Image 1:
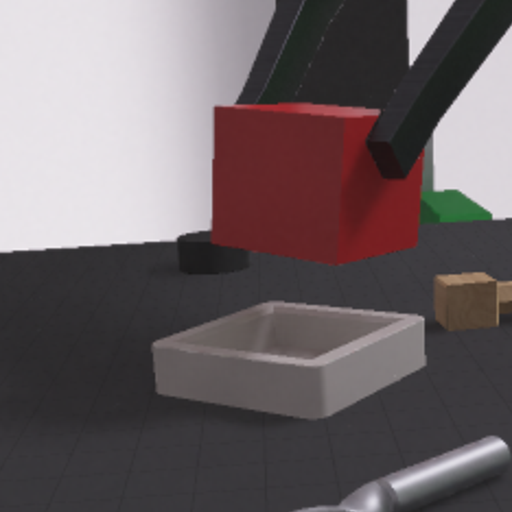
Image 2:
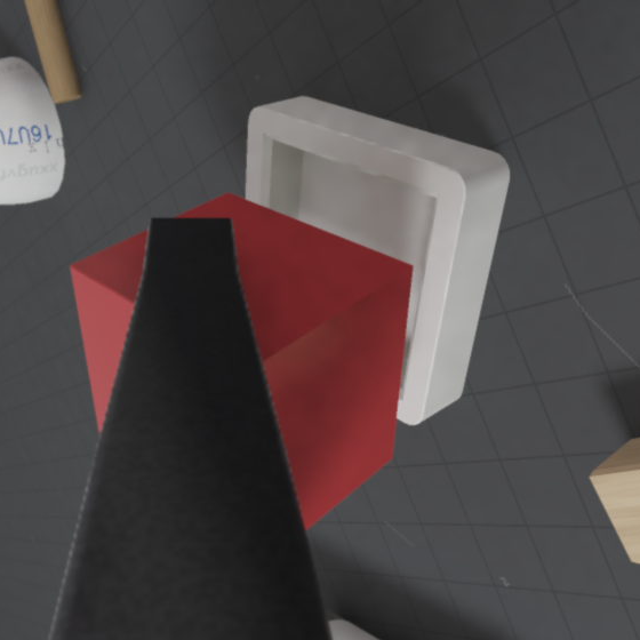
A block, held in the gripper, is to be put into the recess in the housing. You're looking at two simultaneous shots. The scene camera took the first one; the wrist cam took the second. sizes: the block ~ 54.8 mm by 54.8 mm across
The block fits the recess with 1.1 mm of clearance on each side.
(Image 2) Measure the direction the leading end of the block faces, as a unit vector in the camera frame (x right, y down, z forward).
[0.74, -0.42, 0.52]

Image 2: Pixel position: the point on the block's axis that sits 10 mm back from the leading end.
(283, 340)

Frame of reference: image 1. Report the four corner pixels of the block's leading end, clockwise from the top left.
(211, 244), (298, 228), (416, 247), (336, 265)

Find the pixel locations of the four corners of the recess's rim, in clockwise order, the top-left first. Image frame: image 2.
(267, 140), (430, 199), (397, 391), (258, 311)

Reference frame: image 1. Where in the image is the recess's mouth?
(290, 330)

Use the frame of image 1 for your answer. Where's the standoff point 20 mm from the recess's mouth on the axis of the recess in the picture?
(286, 276)

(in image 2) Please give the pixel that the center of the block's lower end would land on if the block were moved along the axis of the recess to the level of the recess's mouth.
(383, 290)

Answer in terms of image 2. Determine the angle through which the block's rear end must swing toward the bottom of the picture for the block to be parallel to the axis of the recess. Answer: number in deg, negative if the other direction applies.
-6

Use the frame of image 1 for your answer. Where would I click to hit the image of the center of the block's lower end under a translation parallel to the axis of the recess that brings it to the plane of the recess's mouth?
(319, 318)

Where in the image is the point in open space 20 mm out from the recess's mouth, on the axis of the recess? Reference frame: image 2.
(280, 284)

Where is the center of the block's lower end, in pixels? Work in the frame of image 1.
(315, 245)

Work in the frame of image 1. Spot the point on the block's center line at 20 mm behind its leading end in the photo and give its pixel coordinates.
(318, 191)

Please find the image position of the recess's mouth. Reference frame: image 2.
(331, 263)

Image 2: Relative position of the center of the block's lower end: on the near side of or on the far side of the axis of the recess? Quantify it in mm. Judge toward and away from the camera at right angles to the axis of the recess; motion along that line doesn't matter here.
near side, 14.2 mm

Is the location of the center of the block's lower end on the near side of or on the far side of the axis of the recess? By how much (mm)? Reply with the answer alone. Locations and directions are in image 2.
near side, 14.2 mm

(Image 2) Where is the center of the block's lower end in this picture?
(310, 323)
